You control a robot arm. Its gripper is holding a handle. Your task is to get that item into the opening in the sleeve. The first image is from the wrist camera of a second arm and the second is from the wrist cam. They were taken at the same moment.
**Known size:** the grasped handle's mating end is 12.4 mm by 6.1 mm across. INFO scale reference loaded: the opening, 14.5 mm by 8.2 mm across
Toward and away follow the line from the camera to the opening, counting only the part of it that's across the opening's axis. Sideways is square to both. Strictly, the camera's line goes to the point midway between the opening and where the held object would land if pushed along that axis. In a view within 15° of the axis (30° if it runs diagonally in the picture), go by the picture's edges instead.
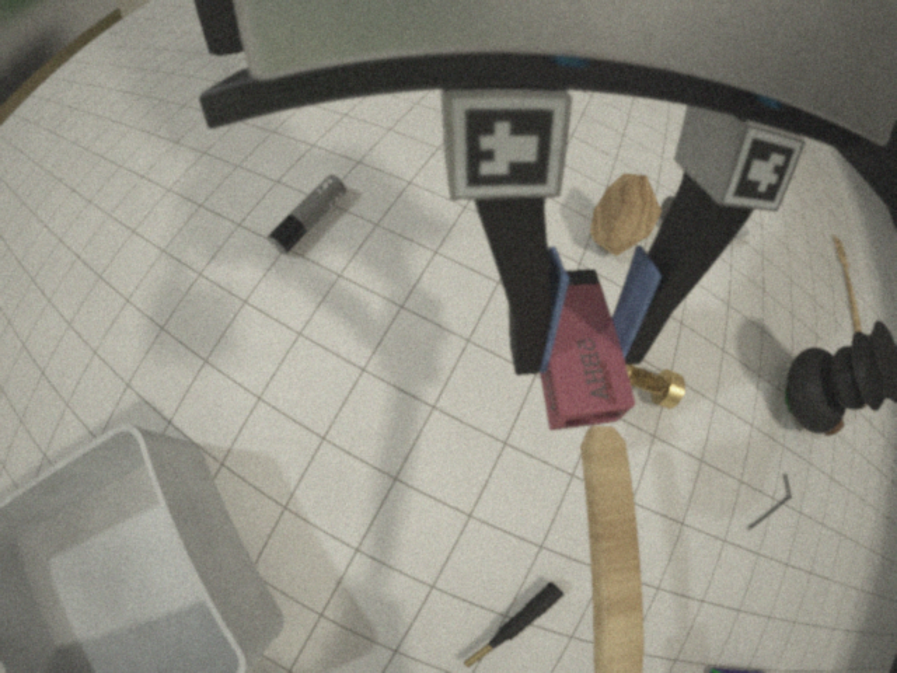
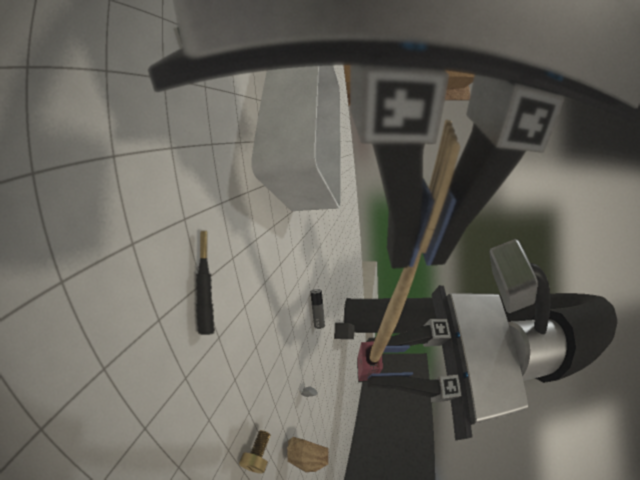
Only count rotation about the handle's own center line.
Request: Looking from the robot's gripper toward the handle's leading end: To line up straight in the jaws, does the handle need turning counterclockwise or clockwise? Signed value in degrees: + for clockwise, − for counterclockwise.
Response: -18
